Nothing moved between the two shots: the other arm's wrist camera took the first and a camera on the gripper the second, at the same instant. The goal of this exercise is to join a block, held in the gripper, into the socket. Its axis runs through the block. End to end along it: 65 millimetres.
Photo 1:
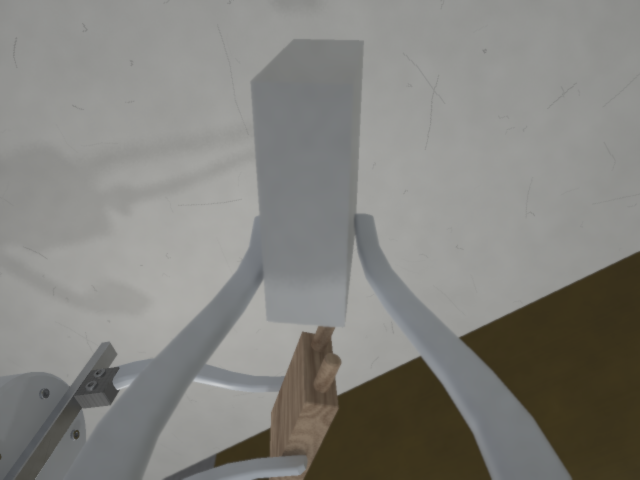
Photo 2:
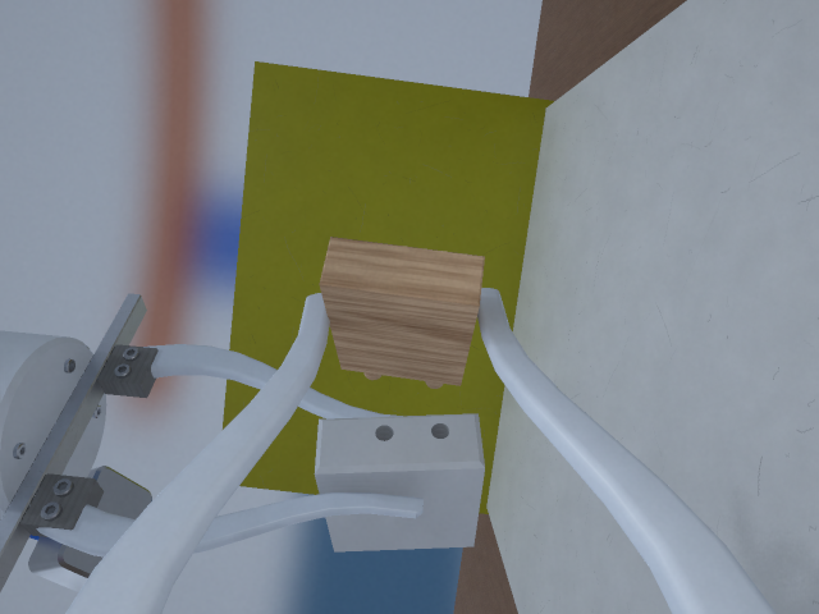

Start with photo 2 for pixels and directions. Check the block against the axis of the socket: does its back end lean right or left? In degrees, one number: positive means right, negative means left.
1
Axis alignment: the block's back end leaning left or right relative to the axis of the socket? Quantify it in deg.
right, 1°
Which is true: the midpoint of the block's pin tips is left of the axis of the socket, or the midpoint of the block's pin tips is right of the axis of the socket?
left
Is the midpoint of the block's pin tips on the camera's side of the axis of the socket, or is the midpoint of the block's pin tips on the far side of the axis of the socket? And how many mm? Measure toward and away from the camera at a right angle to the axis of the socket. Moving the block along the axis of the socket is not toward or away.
far side, 1.6 mm
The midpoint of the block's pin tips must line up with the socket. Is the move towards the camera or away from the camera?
towards
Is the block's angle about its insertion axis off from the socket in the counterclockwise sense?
No.
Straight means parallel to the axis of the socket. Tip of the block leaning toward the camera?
No
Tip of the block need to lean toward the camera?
Yes
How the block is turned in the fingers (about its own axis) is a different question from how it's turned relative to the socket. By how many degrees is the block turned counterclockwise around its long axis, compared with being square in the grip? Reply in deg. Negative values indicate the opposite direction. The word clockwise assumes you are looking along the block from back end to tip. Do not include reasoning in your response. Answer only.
-10
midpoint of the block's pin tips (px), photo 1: (331, 338)
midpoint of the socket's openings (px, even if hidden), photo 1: (328, 264)
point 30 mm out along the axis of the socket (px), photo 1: (327, 336)
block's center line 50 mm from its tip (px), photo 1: (293, 426)
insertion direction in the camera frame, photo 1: [0.00, -0.86, -0.51]
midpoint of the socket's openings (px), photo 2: (412, 432)
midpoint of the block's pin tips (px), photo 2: (404, 376)
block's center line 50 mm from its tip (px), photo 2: (403, 301)
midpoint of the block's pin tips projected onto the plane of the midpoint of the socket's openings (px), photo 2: (405, 428)
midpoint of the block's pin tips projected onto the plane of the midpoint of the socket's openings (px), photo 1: (332, 268)
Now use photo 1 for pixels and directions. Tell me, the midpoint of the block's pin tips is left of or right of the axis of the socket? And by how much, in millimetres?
right, 1.4 mm
